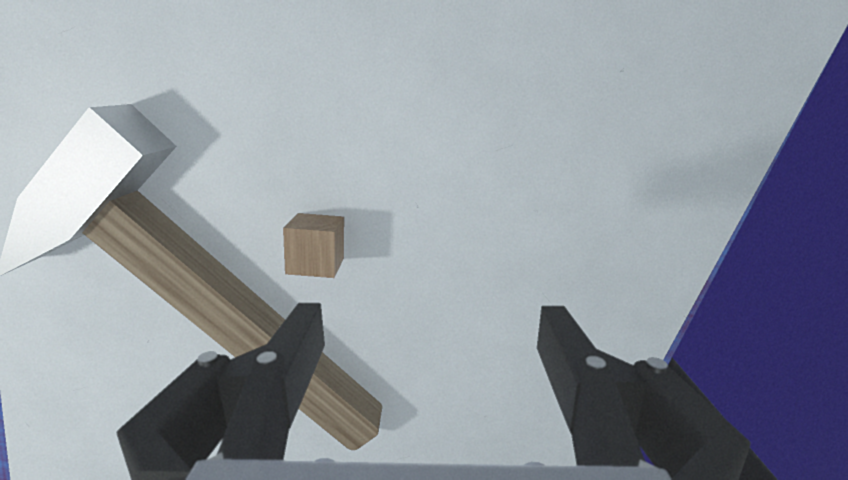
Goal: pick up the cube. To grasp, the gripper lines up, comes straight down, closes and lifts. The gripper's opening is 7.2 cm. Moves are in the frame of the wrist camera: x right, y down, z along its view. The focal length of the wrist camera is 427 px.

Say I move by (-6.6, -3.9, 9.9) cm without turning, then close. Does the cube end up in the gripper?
Yes.
